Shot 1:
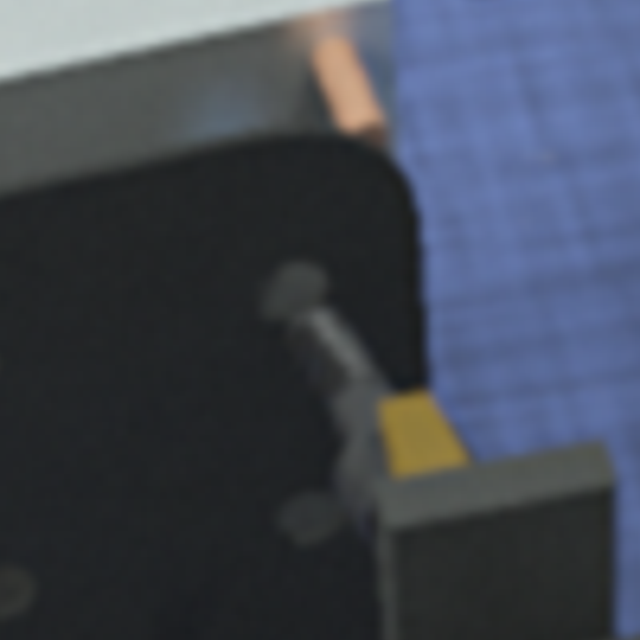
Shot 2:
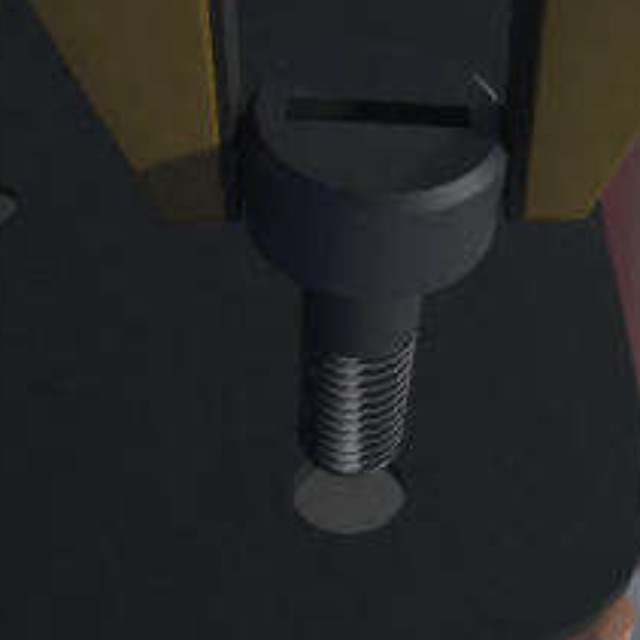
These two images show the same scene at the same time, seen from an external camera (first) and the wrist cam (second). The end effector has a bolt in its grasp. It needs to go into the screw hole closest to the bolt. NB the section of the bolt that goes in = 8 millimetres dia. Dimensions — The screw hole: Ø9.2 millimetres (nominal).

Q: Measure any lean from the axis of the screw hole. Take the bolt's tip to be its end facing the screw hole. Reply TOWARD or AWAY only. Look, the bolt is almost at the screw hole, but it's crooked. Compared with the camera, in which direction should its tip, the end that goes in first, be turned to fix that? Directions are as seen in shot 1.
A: TOWARD

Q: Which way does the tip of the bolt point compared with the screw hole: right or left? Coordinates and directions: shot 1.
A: Left

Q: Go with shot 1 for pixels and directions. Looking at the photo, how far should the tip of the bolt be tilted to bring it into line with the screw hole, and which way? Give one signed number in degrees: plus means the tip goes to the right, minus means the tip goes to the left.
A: 8°

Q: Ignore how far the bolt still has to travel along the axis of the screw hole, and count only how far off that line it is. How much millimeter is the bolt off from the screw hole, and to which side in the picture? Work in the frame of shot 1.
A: 1.1 mm to the right

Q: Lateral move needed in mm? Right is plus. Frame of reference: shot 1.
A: -1.1 mm

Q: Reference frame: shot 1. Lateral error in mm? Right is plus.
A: 1.1 mm
